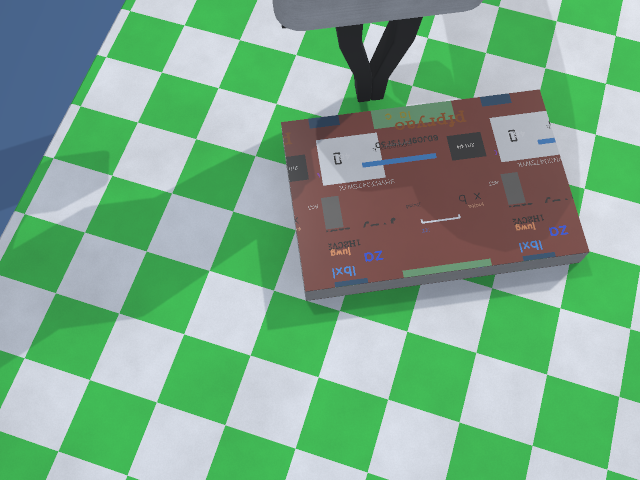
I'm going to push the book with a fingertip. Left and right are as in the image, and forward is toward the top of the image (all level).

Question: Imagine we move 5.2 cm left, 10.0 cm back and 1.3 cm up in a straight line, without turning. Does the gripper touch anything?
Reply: Yes.
